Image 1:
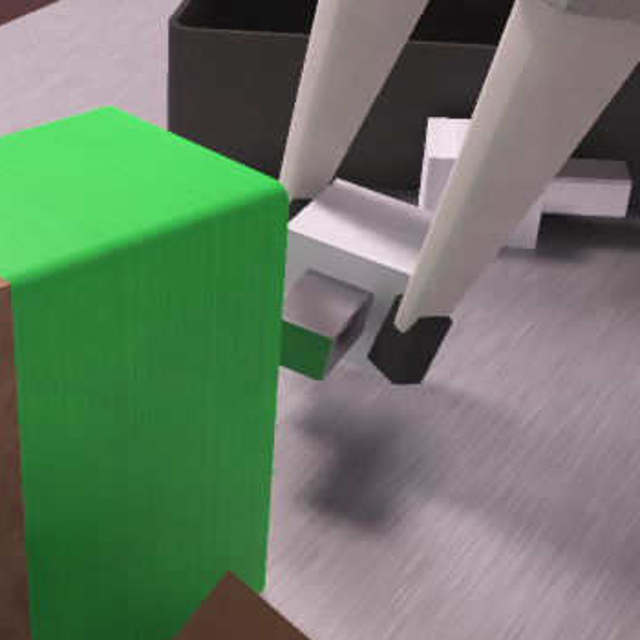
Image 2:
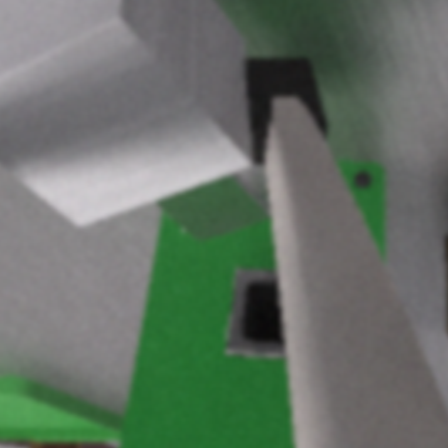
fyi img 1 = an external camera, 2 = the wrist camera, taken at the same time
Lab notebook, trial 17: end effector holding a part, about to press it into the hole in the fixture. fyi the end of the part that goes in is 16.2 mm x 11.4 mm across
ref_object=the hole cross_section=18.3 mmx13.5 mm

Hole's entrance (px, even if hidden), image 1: (209, 383)
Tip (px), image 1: (293, 347)
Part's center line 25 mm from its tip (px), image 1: (336, 300)
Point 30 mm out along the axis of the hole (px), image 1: (323, 335)
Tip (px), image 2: (234, 205)
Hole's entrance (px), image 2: (288, 312)
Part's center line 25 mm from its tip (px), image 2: (158, 127)
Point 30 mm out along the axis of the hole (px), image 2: (284, 250)
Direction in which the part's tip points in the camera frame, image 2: [0.55, 0.58, 0.60]
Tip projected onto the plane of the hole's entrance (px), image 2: (247, 276)
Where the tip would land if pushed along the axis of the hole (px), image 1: (177, 396)
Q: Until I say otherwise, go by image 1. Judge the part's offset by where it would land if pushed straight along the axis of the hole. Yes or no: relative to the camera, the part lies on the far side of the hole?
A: Yes
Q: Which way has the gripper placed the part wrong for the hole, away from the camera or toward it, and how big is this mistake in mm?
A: Away from the camera, 12.3 mm.
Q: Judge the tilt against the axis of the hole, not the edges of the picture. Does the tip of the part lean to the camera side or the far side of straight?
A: It leans to the camera side, by 20°.
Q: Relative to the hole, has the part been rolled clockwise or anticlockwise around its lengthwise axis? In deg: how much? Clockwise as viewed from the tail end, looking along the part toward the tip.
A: 9° anticlockwise
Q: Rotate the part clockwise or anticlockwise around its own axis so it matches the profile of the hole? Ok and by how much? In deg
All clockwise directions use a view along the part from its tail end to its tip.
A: 9° clockwise
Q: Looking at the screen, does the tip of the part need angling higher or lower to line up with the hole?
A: Higher
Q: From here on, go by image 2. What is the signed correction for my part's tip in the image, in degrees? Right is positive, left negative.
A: -23°
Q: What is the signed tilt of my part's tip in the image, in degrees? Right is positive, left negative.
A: 23°
